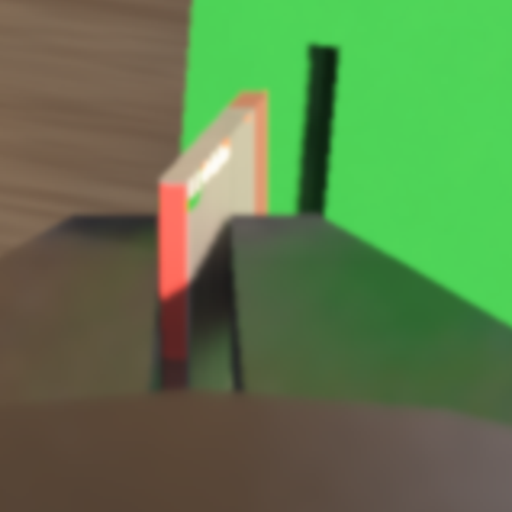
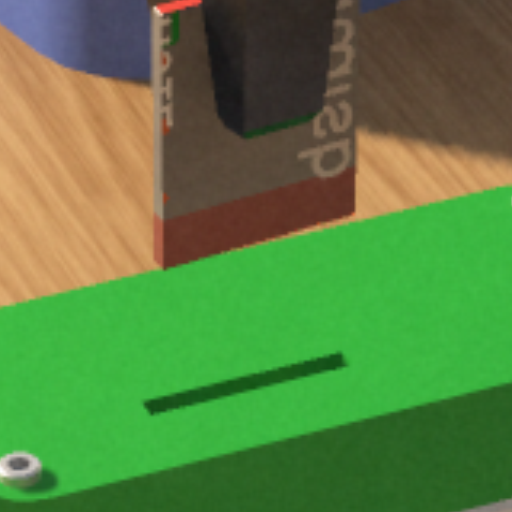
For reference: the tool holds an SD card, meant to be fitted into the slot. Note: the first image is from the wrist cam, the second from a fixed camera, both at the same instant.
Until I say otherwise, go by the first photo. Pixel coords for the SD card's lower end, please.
(254,238)
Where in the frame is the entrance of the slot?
(311,183)
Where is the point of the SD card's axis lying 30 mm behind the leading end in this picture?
(180,346)
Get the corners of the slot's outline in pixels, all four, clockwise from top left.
(307,43), (340,46), (315,320), (283,316)
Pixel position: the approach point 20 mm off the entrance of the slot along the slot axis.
(274,239)
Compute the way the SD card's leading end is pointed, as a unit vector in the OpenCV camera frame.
[0.19, -0.24, 0.95]
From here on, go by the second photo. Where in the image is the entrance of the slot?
(247,383)
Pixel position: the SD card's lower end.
(255,238)
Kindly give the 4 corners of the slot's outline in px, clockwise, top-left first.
(141,401), (341,352), (352,365), (151,415)
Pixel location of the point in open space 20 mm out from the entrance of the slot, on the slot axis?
(248,233)
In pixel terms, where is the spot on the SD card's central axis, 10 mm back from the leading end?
(255,161)
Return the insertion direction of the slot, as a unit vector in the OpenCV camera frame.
[0.06, 0.80, 0.60]
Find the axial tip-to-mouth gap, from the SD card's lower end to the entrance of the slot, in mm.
20.1 mm
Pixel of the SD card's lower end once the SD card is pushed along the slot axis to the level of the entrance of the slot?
(254,390)
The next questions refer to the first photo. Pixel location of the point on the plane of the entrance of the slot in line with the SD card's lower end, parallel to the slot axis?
(292,182)
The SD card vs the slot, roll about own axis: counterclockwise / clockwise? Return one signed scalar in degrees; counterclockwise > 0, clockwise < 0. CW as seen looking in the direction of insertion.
4
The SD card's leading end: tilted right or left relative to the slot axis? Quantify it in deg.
0°
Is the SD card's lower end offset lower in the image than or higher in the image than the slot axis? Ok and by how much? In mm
0.0 mm
